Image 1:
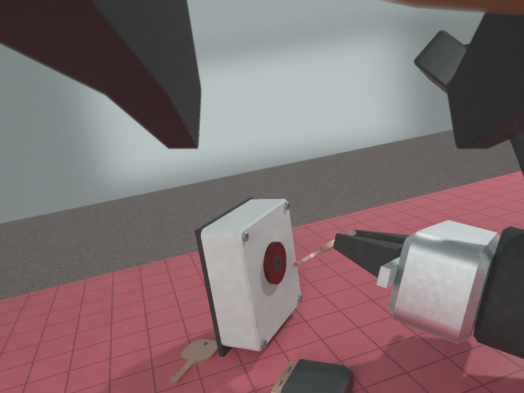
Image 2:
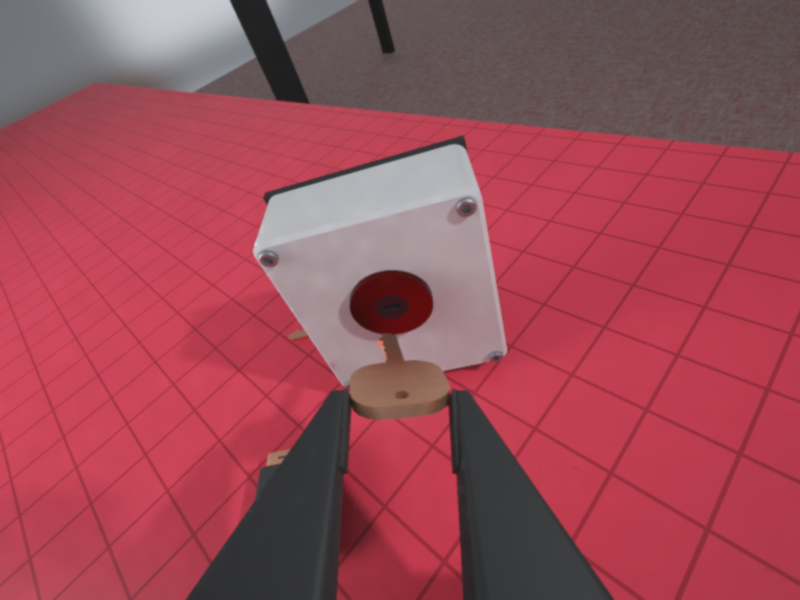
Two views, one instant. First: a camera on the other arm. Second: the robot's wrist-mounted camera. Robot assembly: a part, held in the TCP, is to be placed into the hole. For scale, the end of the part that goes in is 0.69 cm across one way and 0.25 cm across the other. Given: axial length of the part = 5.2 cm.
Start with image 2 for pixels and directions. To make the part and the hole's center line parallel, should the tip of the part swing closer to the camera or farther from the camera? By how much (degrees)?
Closer, 29°

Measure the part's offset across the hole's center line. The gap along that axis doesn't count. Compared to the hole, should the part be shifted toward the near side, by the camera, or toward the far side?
Toward the near side, 1.4 mm.

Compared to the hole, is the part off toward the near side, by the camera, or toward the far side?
Toward the far side, 1.4 mm.
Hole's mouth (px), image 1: [277, 262]
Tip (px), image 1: [292, 266]
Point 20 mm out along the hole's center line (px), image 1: [302, 264]
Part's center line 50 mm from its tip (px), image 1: [351, 233]
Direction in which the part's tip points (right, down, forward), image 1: [-0.79, 0.50, 0.34]
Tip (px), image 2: [385, 336]
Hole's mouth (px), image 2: [391, 307]
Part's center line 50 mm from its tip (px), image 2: [404, 408]
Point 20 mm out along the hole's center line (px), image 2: [393, 349]
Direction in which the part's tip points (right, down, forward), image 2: [-0.12, -0.26, 0.96]
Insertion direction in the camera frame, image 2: [-0.04, -0.70, 0.71]
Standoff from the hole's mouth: 13.1 mm
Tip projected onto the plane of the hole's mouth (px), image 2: [385, 310]
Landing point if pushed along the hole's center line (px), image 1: [276, 265]
